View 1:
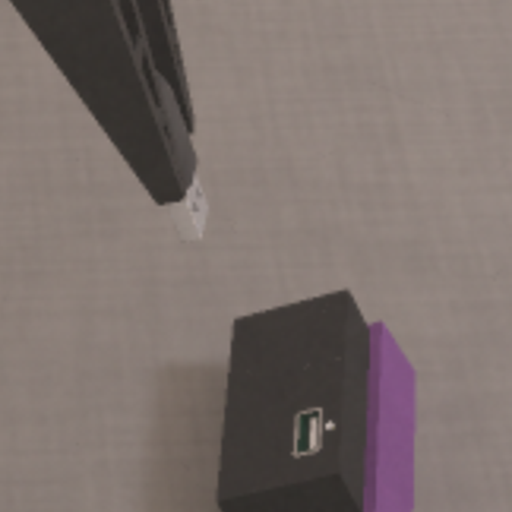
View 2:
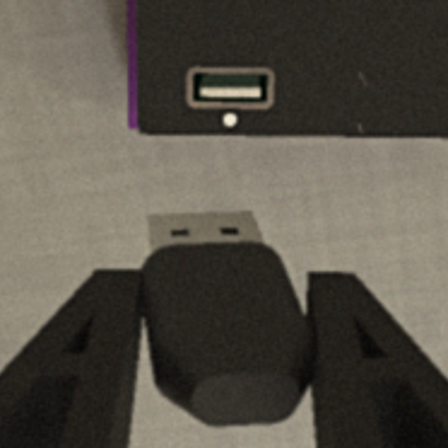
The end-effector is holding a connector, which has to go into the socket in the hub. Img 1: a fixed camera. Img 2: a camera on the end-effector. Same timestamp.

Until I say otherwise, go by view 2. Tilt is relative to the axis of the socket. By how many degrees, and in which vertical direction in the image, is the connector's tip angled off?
4.7° up
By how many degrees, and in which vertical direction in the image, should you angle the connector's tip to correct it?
4.7° down
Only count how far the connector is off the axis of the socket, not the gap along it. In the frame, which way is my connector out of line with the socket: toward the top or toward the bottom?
bottom
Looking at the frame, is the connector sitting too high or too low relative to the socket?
Too low
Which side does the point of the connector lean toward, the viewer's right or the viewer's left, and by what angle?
The viewer's left, 7.7°
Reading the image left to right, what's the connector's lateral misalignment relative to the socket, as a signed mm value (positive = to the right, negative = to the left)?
-3.5 mm
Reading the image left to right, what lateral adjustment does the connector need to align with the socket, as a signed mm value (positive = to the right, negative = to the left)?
+3.5 mm
